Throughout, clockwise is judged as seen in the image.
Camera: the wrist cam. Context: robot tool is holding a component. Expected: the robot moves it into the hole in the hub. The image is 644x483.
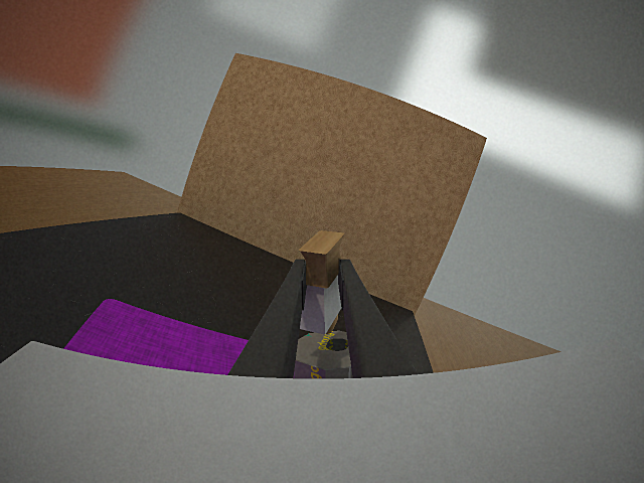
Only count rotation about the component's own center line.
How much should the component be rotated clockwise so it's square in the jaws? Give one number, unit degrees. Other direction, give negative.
-22
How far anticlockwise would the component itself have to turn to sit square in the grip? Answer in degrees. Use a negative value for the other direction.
22
